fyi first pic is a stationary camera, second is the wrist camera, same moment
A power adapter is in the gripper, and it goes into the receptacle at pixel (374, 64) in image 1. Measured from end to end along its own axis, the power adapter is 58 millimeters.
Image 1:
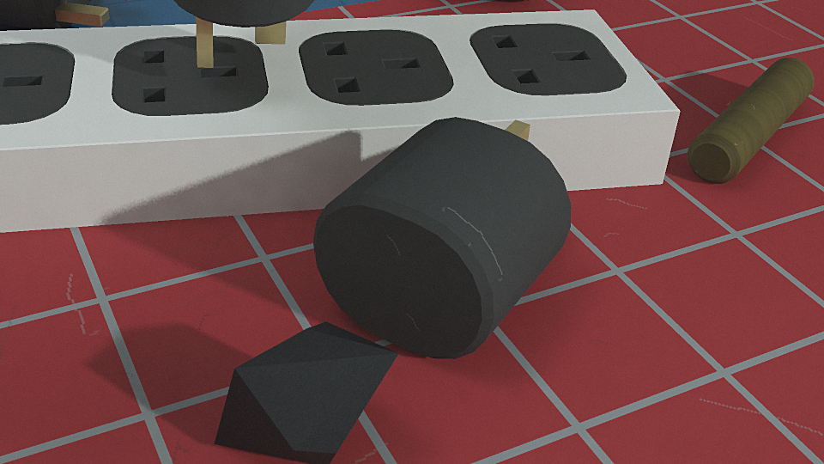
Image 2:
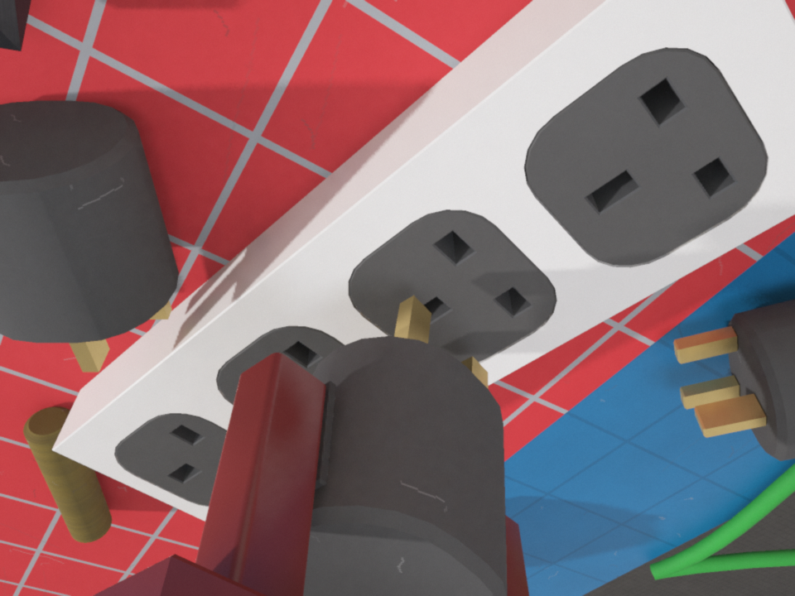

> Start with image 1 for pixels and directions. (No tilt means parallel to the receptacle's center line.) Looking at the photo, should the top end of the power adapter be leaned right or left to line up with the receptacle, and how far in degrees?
Left, 3°
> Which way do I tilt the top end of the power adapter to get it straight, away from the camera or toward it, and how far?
Away from the camera, 6 degrees
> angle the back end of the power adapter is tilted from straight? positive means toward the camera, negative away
+6°
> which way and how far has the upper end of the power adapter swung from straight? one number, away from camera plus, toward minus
-6°
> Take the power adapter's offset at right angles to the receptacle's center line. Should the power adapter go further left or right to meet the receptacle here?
right
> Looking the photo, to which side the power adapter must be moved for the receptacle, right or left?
Right
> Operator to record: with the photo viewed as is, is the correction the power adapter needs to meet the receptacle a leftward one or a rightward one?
Rightward
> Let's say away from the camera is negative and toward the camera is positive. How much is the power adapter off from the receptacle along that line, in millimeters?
+2.5 mm
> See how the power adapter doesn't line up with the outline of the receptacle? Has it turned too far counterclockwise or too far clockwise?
clockwise
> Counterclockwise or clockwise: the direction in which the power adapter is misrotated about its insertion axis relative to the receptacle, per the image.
clockwise
